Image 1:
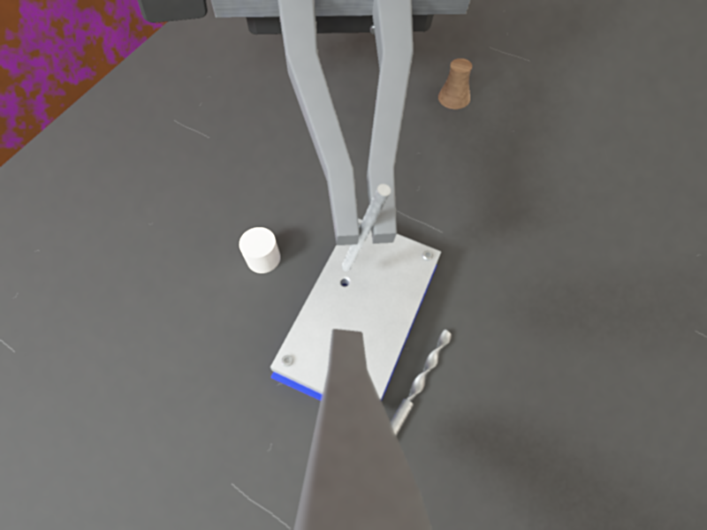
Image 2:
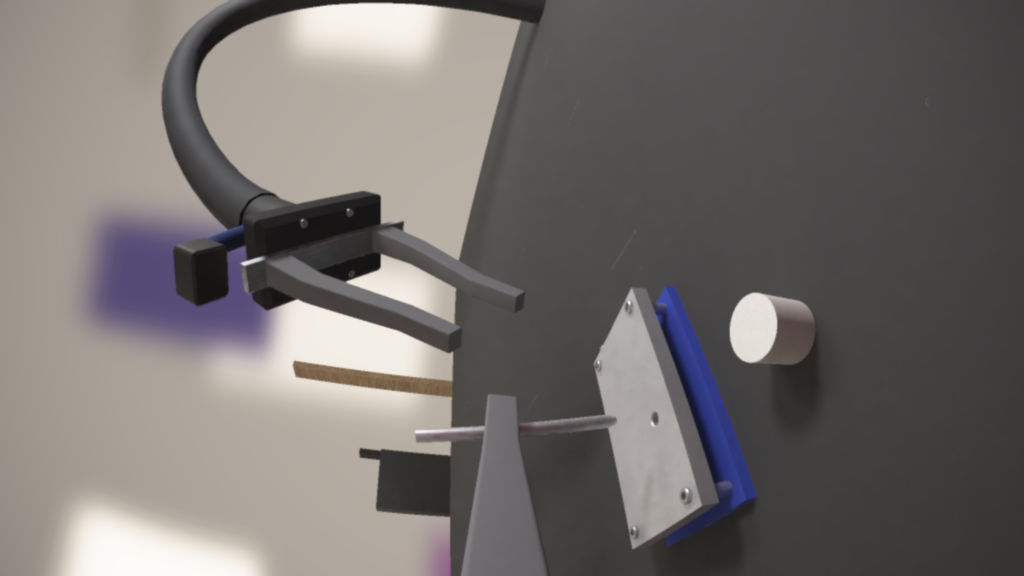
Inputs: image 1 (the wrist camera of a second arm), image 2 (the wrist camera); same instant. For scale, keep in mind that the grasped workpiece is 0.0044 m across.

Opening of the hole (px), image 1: (344, 282)
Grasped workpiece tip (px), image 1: (345, 268)
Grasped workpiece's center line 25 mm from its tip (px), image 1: (357, 244)
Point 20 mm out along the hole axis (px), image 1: (346, 263)
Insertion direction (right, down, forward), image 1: [-0.04, 0.44, 0.90]
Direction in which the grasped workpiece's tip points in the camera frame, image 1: [-0.20, 0.39, 0.90]
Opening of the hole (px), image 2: (654, 419)
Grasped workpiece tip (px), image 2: (615, 420)
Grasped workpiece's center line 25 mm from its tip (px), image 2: (540, 428)
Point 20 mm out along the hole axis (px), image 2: (600, 420)
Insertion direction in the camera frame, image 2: [0.98, 0.08, 0.17]
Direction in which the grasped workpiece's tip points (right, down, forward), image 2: [1.00, -0.06, 0.06]
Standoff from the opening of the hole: 14.6 mm
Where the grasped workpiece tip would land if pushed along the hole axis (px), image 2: (654, 418)
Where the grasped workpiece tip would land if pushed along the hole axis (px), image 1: (344, 282)

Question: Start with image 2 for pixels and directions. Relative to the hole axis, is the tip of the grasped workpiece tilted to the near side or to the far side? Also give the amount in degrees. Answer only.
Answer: 8 degrees to the near side

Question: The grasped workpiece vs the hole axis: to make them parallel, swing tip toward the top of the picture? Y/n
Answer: No

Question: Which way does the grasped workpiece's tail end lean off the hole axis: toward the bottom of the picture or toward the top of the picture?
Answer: Down
